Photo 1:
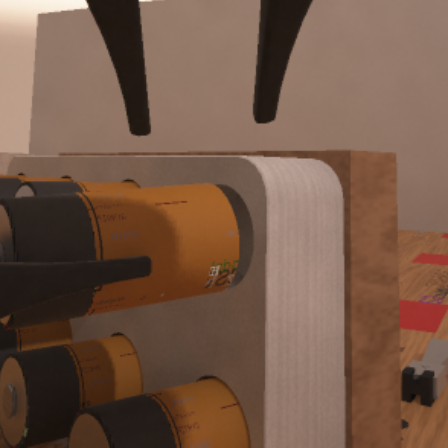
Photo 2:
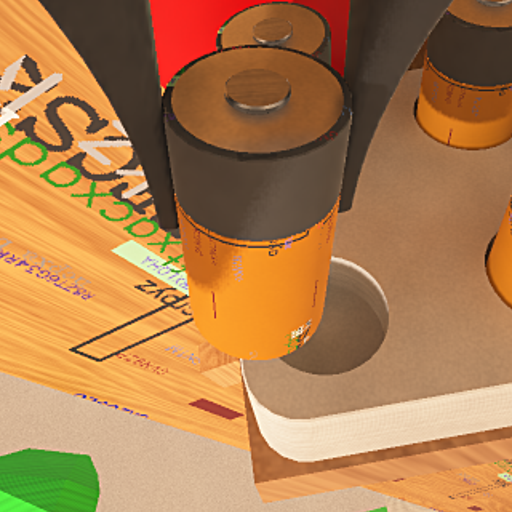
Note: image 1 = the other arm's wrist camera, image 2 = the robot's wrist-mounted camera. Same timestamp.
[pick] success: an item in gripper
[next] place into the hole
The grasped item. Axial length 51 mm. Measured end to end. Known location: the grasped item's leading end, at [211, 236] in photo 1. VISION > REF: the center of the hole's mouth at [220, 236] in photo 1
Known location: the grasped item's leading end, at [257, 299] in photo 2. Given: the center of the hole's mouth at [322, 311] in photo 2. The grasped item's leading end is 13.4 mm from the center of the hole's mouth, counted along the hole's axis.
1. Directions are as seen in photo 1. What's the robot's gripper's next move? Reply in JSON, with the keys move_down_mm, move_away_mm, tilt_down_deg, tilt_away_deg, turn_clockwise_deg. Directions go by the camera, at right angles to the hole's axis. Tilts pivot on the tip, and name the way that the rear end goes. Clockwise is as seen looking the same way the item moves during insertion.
{"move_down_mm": 0.0, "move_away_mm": 13.4, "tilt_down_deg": -3, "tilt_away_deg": -7, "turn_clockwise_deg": 0}
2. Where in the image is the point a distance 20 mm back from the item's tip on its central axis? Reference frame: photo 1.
[136, 245]
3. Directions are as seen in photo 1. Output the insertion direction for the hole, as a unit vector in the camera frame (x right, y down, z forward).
[0.80, 0.11, 0.59]
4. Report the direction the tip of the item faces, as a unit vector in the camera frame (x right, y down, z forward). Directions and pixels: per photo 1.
[0.86, 0.02, 0.50]
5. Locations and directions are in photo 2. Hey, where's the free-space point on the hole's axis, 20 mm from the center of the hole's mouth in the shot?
[321, 262]
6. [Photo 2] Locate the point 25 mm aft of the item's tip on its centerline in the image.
[257, 216]
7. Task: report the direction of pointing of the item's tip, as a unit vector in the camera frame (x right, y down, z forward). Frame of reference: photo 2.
[0.00, 0.71, 0.71]
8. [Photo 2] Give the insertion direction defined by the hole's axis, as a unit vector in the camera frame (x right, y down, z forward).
[0.11, 0.64, 0.76]
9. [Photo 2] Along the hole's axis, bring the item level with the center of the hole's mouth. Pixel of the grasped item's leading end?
[263, 329]
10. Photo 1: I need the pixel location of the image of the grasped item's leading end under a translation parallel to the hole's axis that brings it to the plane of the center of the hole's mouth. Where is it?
[252, 234]
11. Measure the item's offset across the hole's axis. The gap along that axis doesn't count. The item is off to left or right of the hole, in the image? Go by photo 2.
Left
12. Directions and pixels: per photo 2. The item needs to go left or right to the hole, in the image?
Right
